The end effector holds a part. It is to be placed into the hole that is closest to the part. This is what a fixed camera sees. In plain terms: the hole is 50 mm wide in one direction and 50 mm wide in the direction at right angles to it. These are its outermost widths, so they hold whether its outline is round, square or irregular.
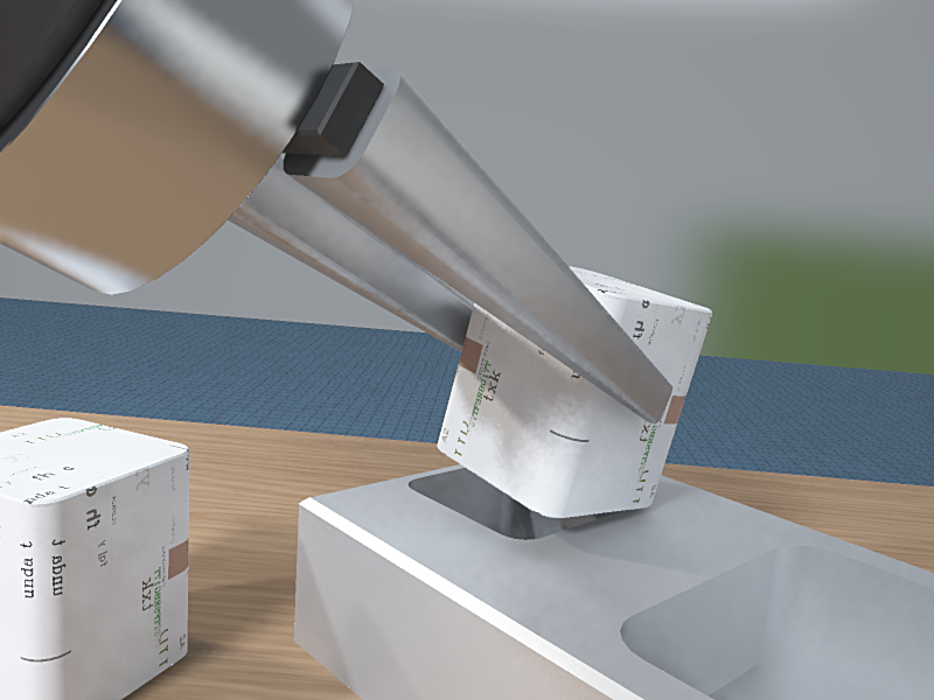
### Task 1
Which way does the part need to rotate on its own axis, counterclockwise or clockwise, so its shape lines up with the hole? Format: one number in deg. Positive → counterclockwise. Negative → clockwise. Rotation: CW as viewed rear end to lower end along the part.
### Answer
0.8
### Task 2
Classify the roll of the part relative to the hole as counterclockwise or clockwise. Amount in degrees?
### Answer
clockwise, 0.8 deg
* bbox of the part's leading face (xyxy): [430, 442, 656, 520]
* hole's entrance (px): (519, 493)
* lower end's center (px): (543, 475)
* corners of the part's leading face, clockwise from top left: (430, 445), (540, 442), (656, 506), (546, 520)
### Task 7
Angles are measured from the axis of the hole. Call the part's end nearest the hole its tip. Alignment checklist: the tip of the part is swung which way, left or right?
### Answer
left
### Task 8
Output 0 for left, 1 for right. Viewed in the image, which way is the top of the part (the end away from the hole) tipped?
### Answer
1
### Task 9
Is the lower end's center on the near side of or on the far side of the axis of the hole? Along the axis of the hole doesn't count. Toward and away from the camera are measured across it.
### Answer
near side
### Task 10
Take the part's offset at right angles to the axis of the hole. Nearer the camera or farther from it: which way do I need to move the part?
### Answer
Farther from it.
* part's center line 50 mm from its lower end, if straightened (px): (560, 301)
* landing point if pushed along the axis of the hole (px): (541, 499)
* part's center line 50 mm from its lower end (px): (592, 307)
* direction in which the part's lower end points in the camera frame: [-0.25, 0.95, 0.19]
